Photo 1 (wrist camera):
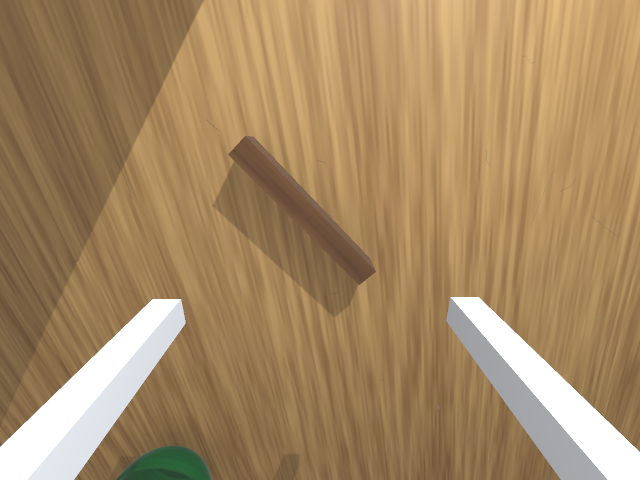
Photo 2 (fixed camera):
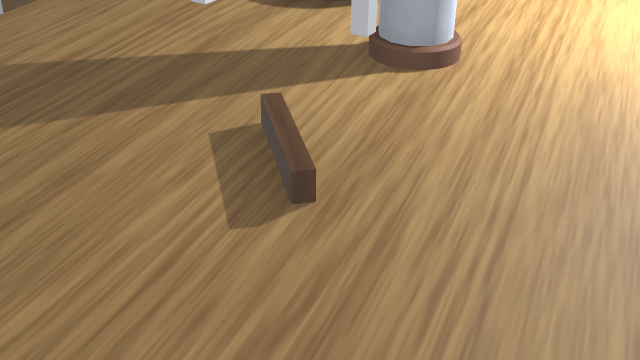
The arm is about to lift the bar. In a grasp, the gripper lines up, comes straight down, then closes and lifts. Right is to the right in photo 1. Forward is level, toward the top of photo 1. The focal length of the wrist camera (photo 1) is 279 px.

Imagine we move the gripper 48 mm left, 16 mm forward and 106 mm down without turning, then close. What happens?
A finger hits the bar on the way in.

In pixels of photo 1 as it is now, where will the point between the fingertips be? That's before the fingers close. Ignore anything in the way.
(251, 210)

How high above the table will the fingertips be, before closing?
4 mm
